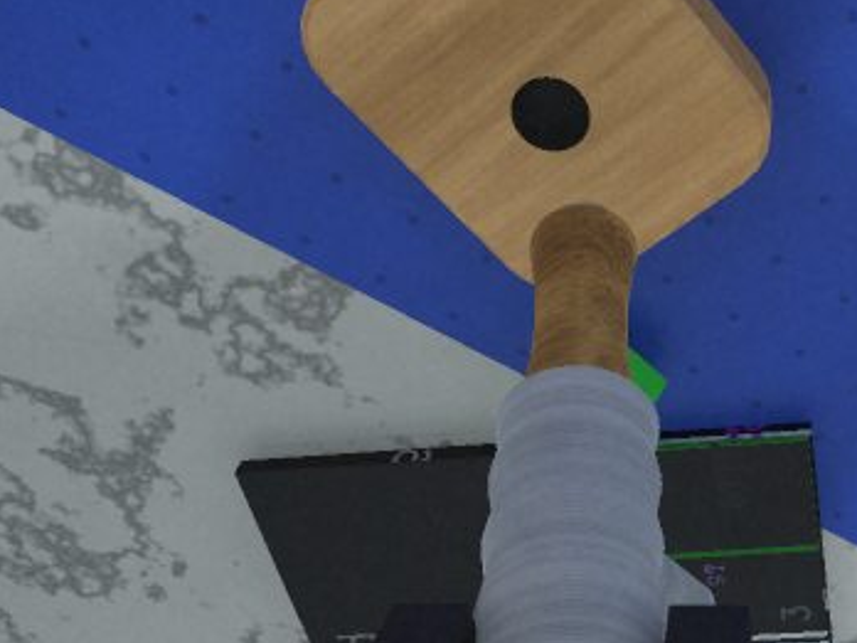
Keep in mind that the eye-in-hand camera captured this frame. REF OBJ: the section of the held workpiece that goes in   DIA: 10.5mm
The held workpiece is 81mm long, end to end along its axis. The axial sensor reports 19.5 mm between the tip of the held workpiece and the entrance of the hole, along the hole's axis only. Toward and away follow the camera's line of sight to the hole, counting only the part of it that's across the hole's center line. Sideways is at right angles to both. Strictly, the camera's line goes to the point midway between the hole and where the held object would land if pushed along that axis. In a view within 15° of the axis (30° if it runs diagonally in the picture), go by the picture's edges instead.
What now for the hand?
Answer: Swing the held workpiece's rear end 7.5 degrees to the left, pivoting on its tip. Shift the held workpiece 9.3 mm to the left and 4.7 mm toward the viewer. Then guide it straight in.
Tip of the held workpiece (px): (584, 228)
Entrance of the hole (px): (550, 114)
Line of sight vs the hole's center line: 25.5 degrees
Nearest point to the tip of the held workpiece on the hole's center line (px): (526, 175)
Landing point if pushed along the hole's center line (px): (602, 165)
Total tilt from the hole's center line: 7.7 degrees
